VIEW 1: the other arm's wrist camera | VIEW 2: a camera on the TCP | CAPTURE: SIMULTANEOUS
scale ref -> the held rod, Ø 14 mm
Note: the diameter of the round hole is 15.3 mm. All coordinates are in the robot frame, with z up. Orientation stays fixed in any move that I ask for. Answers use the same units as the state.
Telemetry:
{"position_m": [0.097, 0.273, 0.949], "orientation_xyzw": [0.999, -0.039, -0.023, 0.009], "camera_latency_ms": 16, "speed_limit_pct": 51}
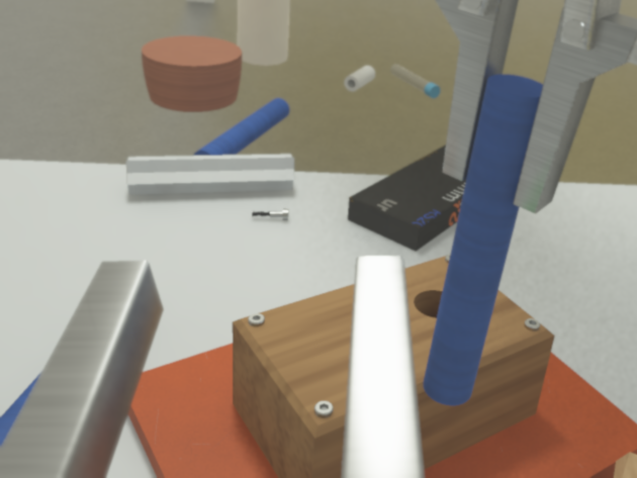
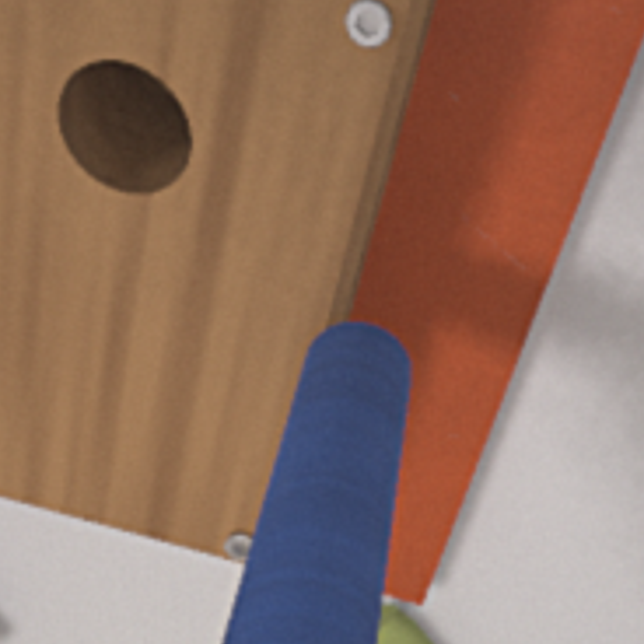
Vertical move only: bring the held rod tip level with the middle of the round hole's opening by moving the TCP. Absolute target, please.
[0.097, 0.273, 0.949]
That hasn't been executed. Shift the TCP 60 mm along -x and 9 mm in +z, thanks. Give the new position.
[0.037, 0.273, 0.958]
